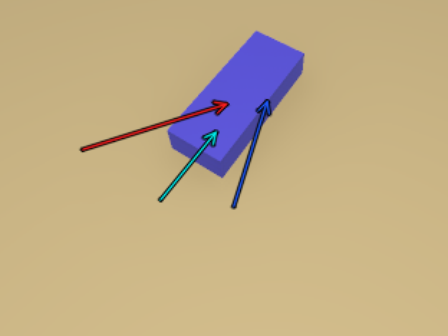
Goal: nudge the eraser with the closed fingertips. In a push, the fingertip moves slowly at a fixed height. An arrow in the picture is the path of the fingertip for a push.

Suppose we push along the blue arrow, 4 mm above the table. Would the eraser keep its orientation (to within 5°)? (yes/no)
yes
